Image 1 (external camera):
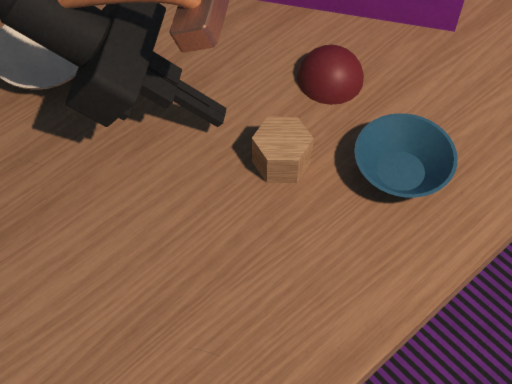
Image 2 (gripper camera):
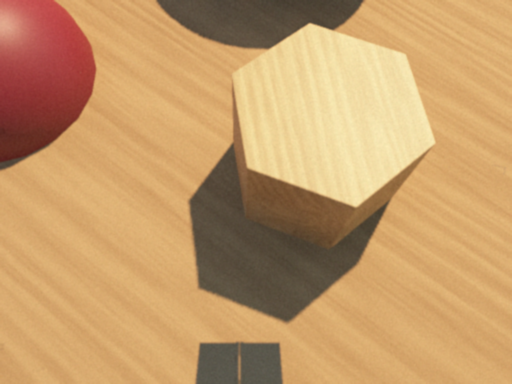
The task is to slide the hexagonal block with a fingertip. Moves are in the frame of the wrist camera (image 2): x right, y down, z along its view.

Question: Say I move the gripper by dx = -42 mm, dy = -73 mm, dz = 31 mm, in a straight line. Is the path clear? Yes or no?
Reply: Yes

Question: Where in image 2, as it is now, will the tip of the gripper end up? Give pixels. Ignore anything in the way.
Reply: (107, 83)
